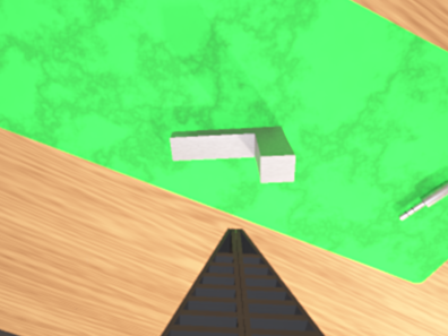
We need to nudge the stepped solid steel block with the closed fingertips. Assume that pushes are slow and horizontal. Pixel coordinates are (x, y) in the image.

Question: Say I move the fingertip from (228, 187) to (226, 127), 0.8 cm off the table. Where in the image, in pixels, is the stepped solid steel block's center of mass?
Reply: (245, 148)

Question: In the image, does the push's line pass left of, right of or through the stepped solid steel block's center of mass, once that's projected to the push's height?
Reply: Left of it

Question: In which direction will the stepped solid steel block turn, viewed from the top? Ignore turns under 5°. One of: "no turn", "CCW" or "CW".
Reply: CW
